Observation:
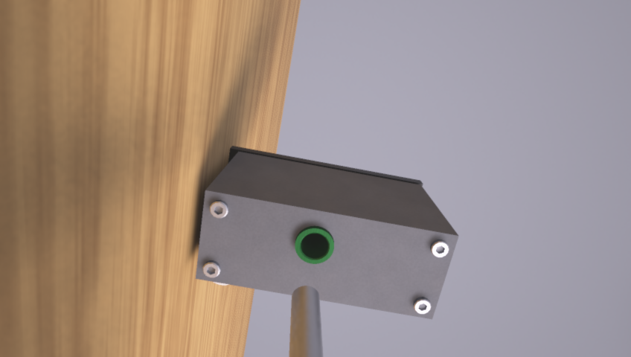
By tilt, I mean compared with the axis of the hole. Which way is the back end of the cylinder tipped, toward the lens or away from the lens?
Away from the lens

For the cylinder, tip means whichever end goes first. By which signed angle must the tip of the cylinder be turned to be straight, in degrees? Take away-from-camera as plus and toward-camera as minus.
+2°

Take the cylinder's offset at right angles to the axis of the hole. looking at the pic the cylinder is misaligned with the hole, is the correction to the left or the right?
to the right

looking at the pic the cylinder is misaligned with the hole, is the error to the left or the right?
to the left

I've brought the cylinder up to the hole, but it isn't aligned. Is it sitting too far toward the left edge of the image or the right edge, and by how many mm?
The left edge, 2 mm

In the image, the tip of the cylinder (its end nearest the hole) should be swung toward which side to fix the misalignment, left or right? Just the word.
right
